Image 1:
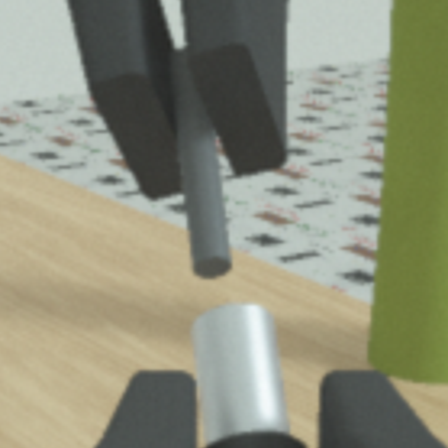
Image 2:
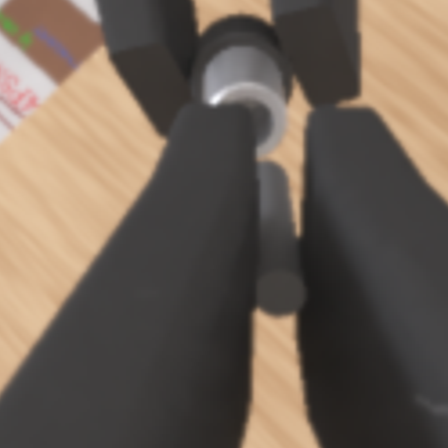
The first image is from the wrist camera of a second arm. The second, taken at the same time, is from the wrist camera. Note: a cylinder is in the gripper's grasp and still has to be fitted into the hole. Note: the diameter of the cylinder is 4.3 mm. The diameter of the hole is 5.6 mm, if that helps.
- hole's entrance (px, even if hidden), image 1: (231, 323)
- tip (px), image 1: (212, 268)
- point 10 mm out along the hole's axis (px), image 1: (220, 239)
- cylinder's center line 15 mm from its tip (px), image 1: (198, 151)
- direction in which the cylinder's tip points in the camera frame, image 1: [0.08, 0.92, -0.38]
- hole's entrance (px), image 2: (246, 124)
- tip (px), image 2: (266, 180)
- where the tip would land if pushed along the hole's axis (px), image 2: (263, 151)
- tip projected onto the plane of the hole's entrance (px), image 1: (221, 340)
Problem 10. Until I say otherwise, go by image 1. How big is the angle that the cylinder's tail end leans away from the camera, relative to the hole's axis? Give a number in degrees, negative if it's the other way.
0
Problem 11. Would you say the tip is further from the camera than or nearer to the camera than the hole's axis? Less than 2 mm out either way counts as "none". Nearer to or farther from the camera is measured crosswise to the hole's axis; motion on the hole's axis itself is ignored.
further
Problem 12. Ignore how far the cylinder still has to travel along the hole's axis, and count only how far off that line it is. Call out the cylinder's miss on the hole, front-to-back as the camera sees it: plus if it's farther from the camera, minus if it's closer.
+3.2 mm
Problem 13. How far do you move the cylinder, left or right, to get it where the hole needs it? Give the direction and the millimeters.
1.3 mm right
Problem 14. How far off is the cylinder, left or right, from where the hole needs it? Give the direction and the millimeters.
1.3 mm left
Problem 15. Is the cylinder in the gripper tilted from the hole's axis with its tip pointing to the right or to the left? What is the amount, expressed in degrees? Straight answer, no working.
0°
